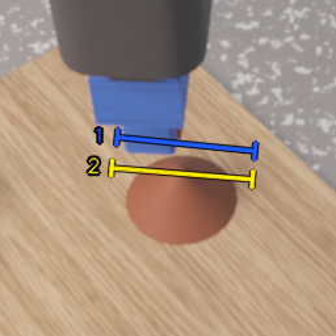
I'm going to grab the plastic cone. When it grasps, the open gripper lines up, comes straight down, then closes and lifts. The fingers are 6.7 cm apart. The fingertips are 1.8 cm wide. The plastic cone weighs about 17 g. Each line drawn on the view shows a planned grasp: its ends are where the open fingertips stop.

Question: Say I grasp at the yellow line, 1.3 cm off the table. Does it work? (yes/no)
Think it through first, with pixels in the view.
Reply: Open fingertips: (111, 167) and (252, 179)
Way in: clear.
The fingers overlap it by 0.9 cm from their tips.
They meet a corner or a slope.
That's too steep for friction to hold.
Answer: no
